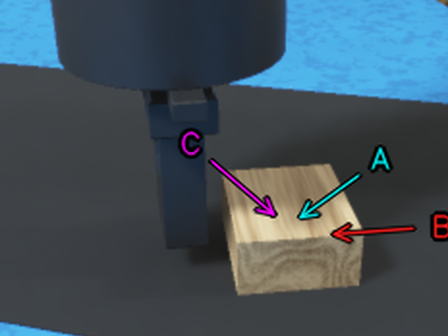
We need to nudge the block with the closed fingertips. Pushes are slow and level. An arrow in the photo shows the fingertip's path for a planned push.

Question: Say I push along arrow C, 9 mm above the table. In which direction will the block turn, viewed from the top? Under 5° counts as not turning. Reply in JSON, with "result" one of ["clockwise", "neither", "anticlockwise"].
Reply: {"result": "neither"}
